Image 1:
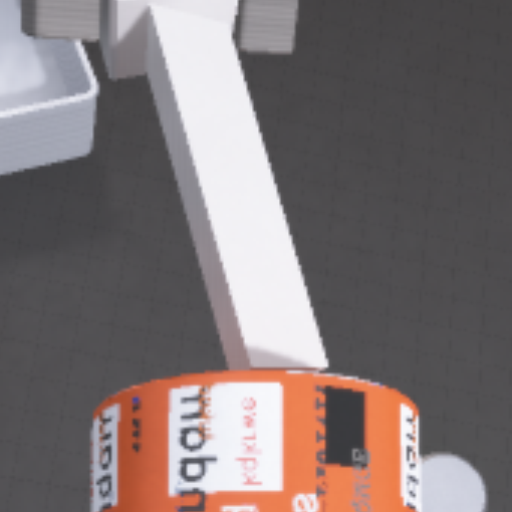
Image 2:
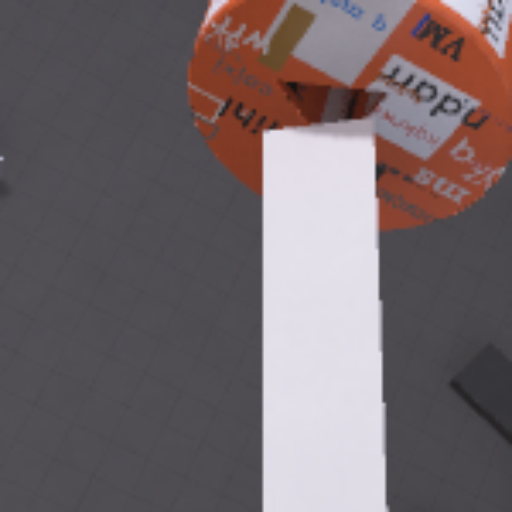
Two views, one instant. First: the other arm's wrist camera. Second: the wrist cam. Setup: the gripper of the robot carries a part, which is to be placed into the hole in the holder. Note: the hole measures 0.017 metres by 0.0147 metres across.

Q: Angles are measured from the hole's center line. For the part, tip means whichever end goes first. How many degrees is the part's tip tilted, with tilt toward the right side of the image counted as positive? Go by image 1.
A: 15°

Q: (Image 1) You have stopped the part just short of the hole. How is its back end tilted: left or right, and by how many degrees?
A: Left, 15°
